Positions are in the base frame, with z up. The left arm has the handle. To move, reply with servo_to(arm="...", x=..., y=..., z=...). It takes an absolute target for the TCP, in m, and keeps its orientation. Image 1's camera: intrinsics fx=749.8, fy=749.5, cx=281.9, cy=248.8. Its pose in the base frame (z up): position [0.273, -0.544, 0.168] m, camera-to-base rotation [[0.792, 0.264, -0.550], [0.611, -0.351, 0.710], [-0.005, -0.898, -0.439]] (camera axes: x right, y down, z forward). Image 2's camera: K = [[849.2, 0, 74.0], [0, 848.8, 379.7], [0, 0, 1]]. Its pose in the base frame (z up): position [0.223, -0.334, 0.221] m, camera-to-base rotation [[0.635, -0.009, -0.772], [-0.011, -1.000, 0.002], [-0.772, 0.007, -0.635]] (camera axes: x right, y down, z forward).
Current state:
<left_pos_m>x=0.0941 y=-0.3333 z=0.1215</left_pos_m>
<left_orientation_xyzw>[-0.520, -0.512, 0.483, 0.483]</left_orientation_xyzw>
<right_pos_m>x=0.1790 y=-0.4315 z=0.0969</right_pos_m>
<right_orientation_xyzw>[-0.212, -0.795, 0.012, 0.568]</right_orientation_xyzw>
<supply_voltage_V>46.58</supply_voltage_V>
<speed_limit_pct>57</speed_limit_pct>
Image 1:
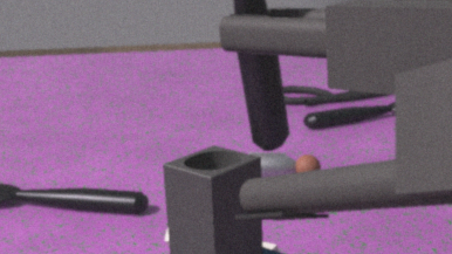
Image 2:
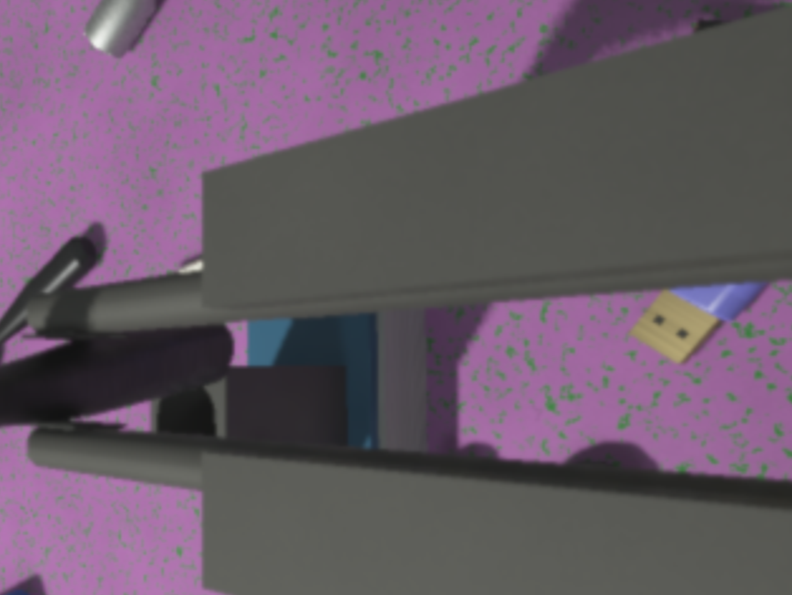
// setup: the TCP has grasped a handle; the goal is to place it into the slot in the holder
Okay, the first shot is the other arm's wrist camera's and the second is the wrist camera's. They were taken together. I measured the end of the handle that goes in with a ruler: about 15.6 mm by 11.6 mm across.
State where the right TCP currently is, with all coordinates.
x=0.1790 y=-0.4315 z=0.0969

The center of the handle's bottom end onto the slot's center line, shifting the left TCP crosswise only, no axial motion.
servo_to(arm="left", x=0.0795, y=-0.3519, z=0.1215)
